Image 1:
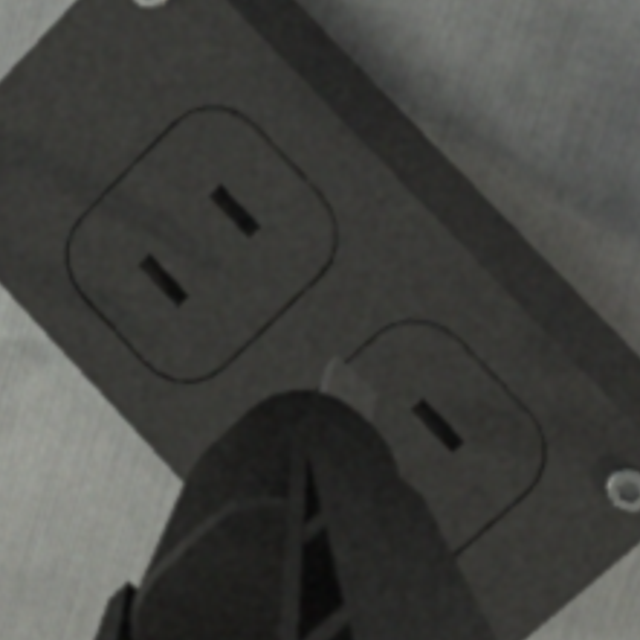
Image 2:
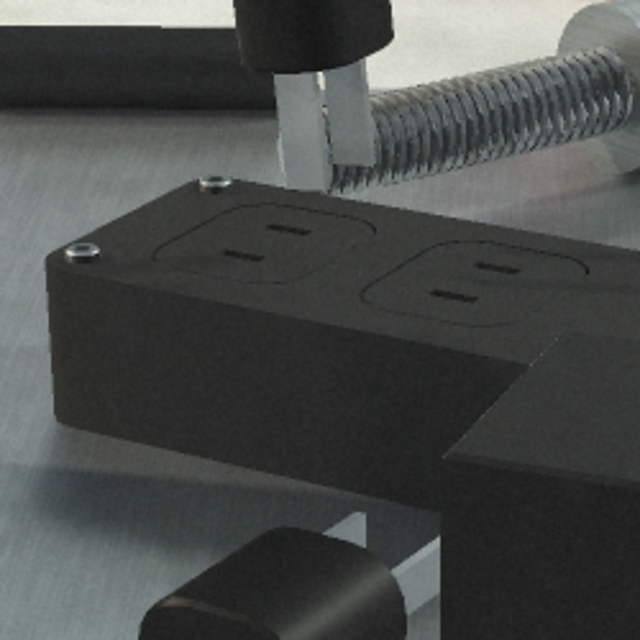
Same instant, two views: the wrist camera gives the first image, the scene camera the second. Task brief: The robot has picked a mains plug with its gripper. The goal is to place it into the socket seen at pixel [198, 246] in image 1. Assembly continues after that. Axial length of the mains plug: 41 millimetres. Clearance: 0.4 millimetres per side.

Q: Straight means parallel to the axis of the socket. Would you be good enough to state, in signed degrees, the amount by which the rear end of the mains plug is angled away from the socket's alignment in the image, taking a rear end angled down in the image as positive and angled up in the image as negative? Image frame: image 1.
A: +4°

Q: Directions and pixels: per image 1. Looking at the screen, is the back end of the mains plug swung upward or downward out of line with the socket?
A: downward

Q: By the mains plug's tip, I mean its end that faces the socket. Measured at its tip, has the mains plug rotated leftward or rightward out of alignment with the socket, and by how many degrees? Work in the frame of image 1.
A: Leftward, 5°

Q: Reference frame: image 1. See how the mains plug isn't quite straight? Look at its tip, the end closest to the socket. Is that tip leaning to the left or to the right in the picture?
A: Left

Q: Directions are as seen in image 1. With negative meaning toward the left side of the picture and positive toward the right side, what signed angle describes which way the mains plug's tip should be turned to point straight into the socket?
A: +5°

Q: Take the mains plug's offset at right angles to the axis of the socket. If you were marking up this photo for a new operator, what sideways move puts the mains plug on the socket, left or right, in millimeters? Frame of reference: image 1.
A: Left, 16.6 mm

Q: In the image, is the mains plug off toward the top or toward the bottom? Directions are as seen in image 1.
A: Bottom

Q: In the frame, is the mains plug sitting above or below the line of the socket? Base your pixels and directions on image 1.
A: Below
